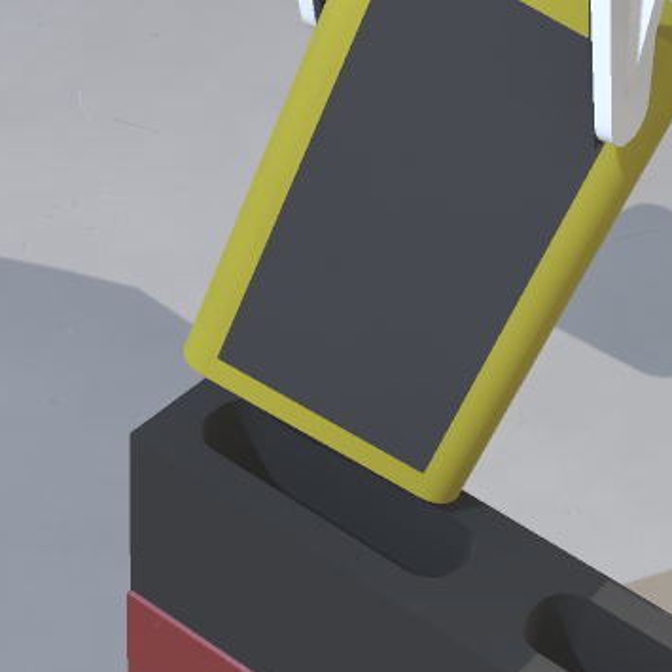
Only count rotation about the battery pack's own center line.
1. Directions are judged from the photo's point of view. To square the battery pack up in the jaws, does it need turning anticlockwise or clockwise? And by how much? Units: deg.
clockwise, 20°
